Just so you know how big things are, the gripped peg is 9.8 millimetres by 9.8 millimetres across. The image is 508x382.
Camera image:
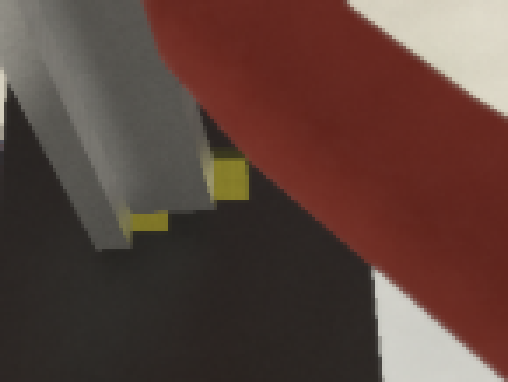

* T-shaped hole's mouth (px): x=188, y=173
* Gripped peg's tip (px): x=156, y=190
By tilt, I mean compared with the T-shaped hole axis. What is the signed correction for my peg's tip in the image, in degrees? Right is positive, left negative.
-8.4°
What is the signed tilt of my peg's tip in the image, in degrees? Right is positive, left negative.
8.4°
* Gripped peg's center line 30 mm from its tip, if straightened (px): x=158, y=22
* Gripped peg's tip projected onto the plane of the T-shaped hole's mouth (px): x=155, y=202
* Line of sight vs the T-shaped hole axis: 21.4°
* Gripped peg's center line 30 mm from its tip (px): x=92, y=25
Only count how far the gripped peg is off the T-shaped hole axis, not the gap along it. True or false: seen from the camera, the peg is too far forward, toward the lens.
True
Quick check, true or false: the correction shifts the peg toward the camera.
False
